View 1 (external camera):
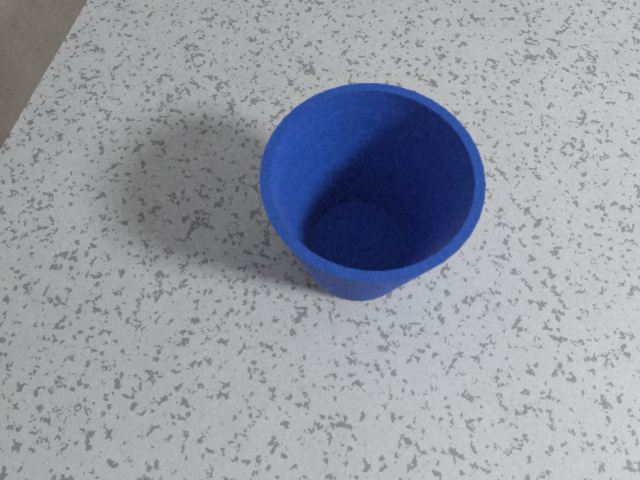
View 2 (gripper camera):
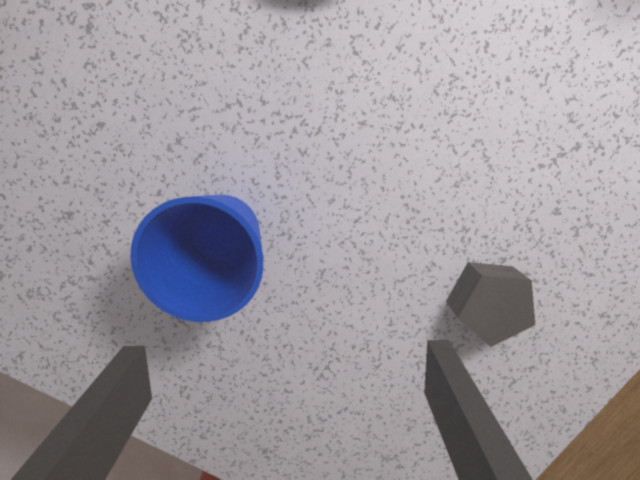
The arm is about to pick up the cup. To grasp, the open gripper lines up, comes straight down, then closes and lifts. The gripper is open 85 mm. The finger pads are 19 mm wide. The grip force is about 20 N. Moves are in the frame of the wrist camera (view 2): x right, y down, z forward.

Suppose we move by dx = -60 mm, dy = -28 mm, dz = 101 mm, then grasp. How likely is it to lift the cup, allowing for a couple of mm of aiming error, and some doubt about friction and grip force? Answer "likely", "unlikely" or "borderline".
unlikely
